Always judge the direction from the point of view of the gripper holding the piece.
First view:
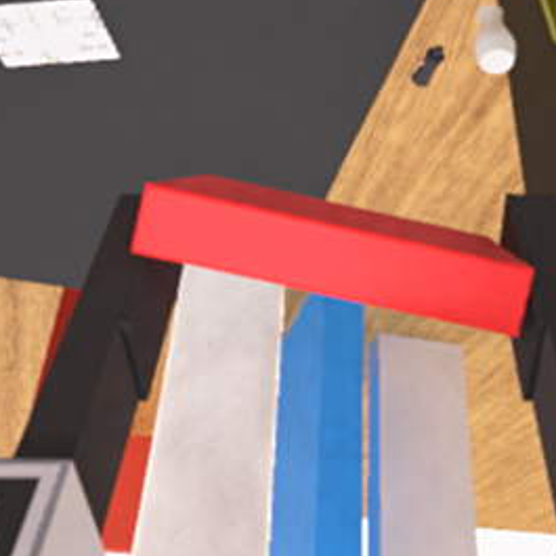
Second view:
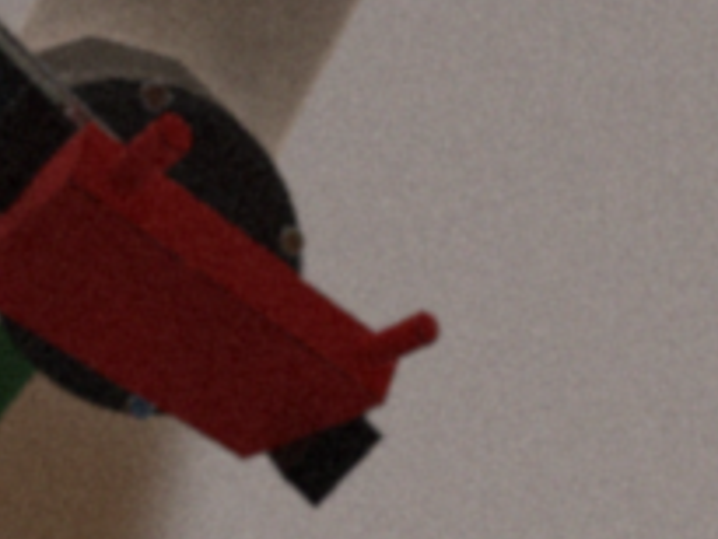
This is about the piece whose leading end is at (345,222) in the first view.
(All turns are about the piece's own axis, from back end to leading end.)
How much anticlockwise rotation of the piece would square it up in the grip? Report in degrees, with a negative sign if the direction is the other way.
+12
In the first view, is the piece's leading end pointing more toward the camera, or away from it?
away
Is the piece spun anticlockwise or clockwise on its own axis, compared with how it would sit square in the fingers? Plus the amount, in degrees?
clockwise, 12°
